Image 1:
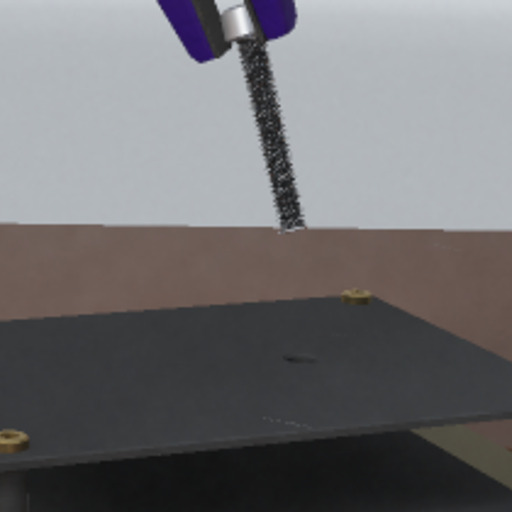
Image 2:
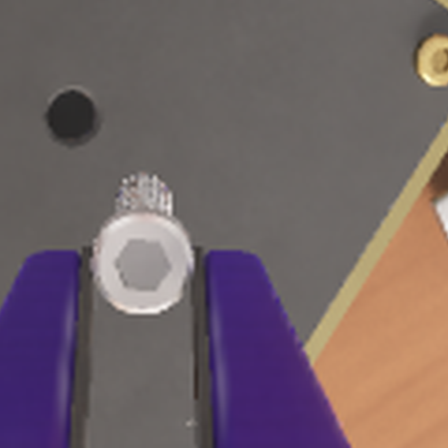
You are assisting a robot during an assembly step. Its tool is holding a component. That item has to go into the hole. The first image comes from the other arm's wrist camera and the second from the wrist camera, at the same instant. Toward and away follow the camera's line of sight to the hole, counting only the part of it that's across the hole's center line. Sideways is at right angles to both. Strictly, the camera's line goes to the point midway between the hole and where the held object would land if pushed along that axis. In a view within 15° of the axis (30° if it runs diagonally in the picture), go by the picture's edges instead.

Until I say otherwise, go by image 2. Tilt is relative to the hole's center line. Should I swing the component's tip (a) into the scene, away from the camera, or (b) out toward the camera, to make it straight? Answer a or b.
b
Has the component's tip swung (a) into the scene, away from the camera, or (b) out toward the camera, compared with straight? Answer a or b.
a
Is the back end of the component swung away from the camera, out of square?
No
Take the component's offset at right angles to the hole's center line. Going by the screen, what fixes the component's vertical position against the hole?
Bring it higher
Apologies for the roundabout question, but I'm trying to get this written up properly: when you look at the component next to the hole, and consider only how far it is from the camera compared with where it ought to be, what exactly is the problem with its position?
It's too far from the camera
